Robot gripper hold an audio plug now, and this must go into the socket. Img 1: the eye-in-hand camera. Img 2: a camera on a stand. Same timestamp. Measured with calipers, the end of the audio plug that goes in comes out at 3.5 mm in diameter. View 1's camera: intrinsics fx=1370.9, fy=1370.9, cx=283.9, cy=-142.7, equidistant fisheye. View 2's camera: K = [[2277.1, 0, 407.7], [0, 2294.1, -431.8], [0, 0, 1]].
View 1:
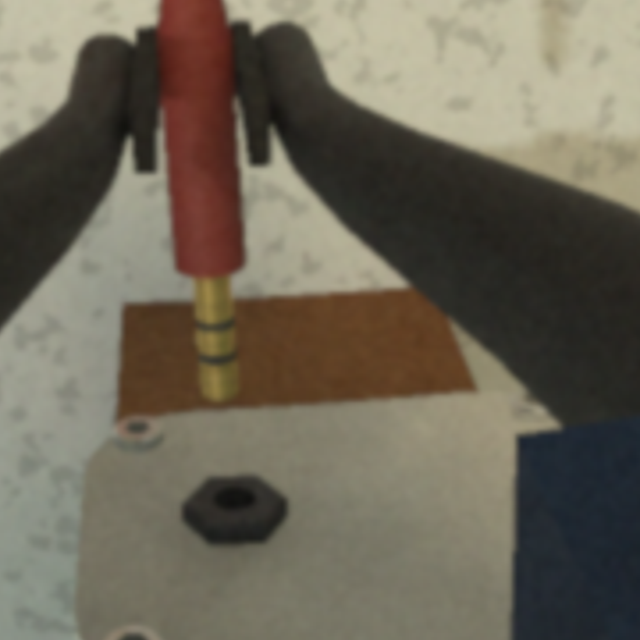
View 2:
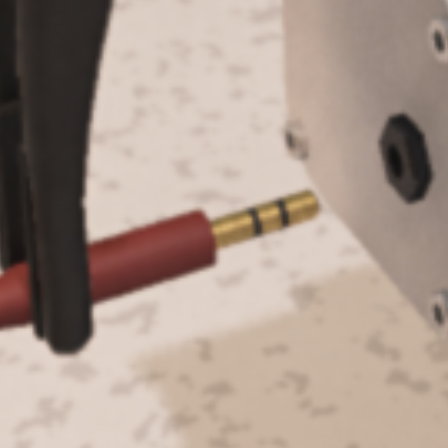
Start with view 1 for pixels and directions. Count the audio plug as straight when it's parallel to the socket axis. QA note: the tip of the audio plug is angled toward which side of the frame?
Right

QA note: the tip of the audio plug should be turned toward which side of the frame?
Left

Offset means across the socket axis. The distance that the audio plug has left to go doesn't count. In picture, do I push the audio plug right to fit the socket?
Yes

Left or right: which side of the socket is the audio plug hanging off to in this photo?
left

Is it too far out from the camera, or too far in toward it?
Too far out from the camera, 2.1 mm.

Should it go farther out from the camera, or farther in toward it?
Farther in toward the camera, 2.1 mm.
